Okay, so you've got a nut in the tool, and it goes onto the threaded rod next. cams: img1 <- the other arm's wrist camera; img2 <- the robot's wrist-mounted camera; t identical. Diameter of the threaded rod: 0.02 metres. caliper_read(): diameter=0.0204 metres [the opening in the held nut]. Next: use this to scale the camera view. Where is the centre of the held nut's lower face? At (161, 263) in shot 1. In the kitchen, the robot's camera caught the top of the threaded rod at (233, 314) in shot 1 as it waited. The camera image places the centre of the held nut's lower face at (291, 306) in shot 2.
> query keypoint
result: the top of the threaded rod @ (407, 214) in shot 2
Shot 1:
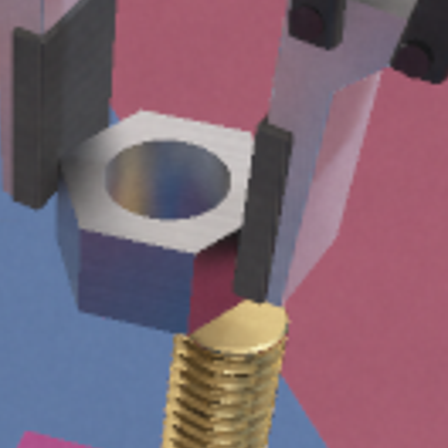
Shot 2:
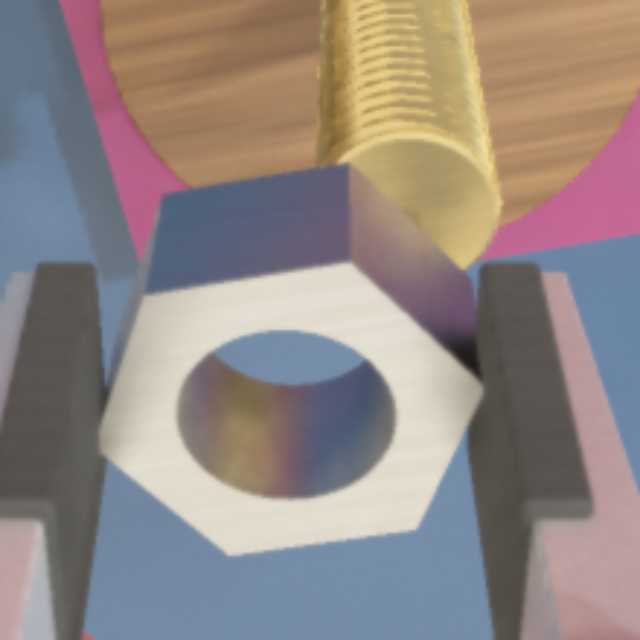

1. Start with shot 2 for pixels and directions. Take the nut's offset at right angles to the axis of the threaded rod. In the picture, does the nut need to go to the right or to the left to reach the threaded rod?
It needs to go to the right.
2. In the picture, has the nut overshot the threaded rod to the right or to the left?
It has overshot to the left.
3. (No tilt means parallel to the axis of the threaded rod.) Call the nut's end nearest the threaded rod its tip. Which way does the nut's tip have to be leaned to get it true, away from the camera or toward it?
Away
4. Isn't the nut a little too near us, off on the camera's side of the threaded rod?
No
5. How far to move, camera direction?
5 mm toward the camera.
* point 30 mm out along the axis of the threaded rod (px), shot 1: (256, 161)
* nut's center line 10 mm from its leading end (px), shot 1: (164, 215)
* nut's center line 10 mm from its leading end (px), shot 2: (288, 369)
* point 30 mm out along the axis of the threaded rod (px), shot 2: (419, 386)
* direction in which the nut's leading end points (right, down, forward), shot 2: [0.03, -0.49, 0.87]
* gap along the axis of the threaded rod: 9 mm
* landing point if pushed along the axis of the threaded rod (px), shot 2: (294, 259)
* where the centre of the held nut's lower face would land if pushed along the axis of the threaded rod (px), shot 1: (156, 307)
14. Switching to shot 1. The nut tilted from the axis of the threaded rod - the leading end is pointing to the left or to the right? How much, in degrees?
1° right
